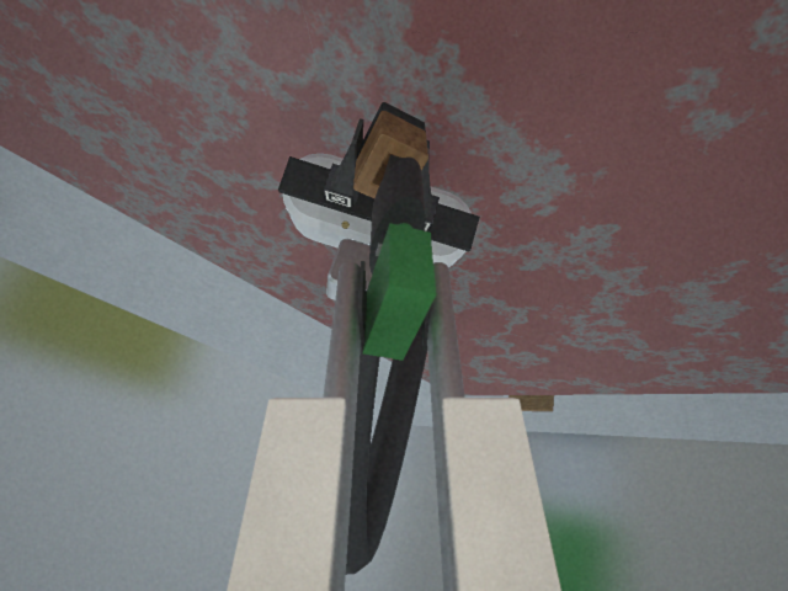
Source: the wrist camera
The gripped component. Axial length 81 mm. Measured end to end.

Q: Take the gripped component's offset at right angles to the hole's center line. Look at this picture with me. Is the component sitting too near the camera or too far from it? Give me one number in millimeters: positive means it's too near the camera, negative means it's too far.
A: +4 mm
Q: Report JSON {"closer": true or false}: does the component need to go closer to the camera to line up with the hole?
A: {"closer": false}
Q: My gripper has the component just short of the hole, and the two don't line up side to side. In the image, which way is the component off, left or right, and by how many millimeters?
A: Right, 2 mm
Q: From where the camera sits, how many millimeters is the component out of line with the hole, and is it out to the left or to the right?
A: 2 mm, to the right
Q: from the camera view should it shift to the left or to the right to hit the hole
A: to the left
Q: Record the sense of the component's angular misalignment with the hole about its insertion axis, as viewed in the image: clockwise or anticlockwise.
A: anticlockwise
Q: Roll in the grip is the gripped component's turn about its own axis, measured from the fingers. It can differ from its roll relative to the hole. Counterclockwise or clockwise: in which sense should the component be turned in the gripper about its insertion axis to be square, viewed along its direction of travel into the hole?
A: Counterclockwise
